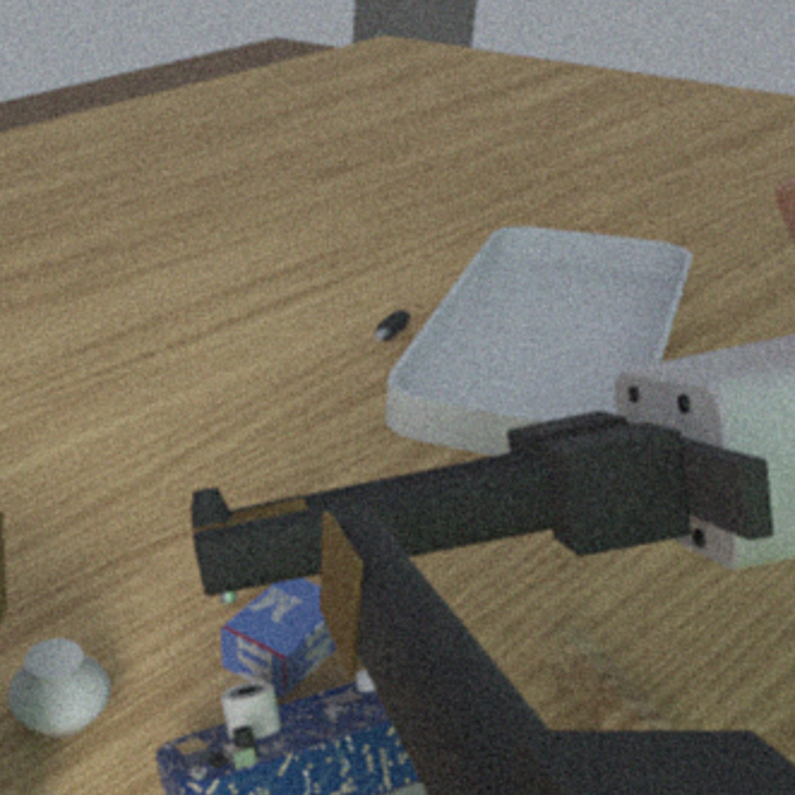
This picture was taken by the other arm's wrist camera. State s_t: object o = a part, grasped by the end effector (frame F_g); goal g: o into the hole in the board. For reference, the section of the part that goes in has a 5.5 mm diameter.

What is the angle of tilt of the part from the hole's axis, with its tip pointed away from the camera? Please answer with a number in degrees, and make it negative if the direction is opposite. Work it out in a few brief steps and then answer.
If it were straight, the part would be seen about 77° from end-on
It's seen about 75° from end-on
Its rear end leans 77 - 75 = 2° closer to the camera, so its tip points farther from the camera
=> 2
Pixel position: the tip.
[229, 601]
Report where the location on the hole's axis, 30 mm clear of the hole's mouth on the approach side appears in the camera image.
[225, 591]
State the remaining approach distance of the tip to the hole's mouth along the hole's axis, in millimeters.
26.3 mm
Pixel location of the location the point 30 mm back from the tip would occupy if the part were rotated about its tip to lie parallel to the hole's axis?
[207, 500]
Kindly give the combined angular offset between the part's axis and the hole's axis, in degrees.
2 deg
